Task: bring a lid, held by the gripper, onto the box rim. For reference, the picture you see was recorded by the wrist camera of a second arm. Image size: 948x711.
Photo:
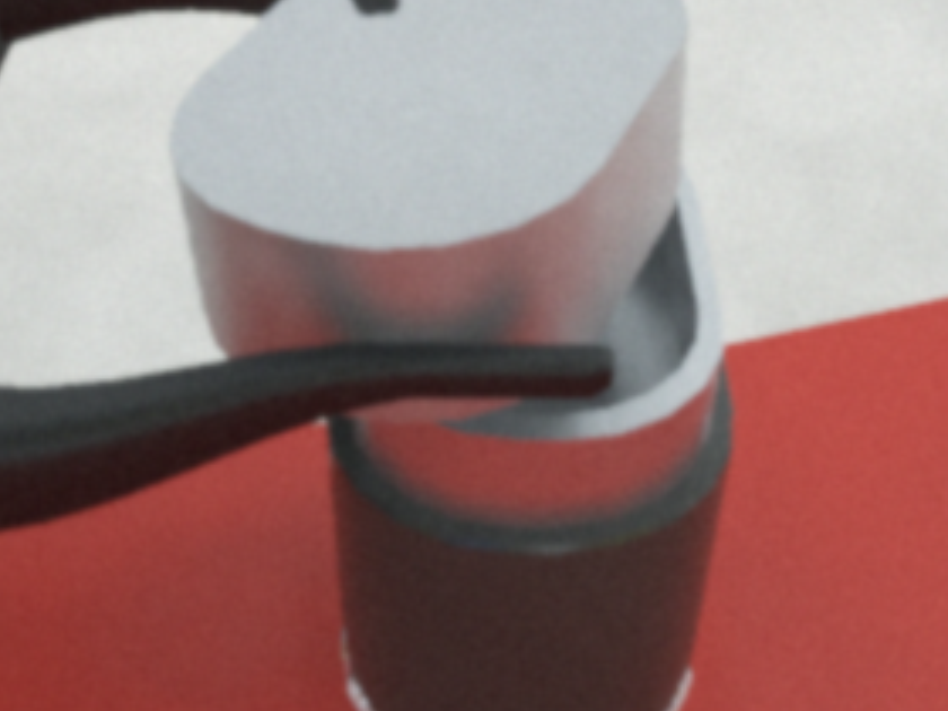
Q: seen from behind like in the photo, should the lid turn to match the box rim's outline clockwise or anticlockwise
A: anticlockwise

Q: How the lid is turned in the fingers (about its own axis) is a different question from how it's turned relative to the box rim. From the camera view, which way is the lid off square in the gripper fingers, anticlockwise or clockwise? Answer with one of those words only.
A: clockwise

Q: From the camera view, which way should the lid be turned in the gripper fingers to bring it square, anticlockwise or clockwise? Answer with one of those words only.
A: anticlockwise

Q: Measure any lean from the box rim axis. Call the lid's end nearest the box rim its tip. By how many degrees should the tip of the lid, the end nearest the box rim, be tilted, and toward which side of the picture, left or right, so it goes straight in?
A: 3° to the left

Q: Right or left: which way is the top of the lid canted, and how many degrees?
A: Left, 3 degrees

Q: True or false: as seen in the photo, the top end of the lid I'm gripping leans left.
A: True

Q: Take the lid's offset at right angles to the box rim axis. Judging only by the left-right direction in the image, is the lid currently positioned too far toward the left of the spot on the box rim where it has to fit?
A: Yes

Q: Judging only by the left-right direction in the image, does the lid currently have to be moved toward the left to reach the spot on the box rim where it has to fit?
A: No

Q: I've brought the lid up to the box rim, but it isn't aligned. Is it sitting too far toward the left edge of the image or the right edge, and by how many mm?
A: The left edge, 9 mm
